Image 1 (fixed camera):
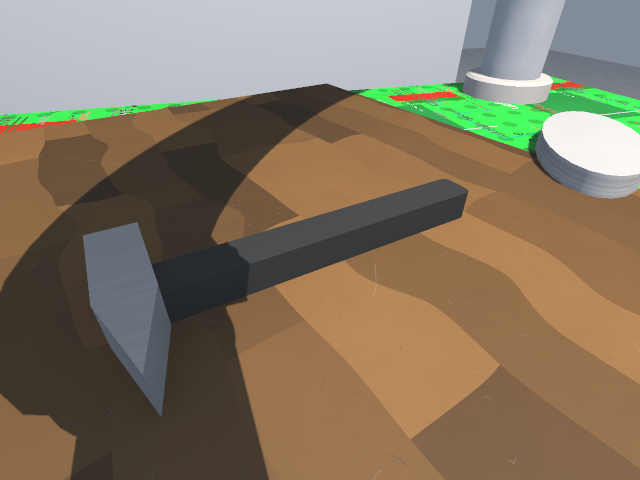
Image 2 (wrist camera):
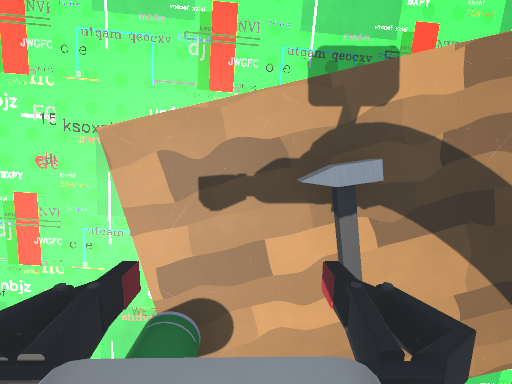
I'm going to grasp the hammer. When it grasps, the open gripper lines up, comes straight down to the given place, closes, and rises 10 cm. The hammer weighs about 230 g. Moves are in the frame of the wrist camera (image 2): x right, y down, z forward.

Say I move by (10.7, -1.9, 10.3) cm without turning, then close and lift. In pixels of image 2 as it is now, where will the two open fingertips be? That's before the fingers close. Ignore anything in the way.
(292, 222) and (397, 222)

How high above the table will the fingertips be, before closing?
0.9 cm

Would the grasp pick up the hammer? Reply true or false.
true

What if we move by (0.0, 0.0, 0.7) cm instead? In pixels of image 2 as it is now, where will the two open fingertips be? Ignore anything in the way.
(145, 271) and (318, 271)

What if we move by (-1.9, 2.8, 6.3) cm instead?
(153, 282) and (280, 282)

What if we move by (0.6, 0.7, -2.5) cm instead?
(127, 307) and (347, 306)

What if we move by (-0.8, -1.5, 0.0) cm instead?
(125, 250) and (308, 250)
